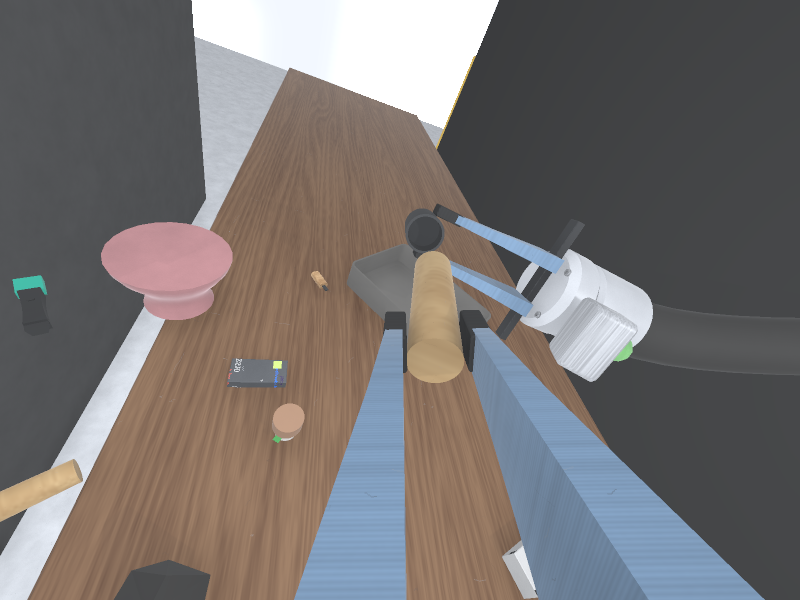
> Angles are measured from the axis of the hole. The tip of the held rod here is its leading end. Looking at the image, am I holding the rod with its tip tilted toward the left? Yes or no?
No
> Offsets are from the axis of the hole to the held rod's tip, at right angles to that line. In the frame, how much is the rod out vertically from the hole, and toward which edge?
8.7 mm, toward the bottom edge
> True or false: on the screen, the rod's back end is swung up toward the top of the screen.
False
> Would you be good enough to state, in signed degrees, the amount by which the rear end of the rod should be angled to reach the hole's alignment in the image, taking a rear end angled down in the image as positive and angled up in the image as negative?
-9°
